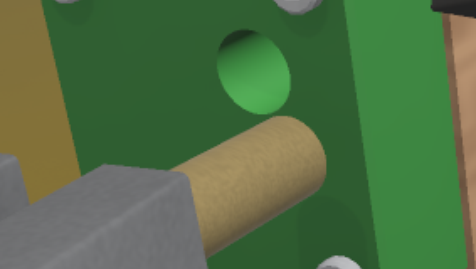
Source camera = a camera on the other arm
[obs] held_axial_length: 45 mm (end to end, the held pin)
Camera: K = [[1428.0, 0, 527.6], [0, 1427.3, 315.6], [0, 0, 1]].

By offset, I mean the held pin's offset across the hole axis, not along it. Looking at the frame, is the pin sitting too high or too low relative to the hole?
Too low

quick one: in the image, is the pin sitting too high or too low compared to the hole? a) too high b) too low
b

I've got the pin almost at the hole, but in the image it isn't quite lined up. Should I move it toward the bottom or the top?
top

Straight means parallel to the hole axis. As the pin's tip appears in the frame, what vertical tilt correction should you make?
Tip tilted up

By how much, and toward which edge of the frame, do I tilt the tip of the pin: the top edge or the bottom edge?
1.7° toward the top edge

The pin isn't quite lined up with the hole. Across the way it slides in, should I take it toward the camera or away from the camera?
away

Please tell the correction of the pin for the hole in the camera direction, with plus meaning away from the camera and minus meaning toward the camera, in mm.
+4 mm

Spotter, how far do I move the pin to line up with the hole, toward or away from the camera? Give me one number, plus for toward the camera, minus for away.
-4 mm
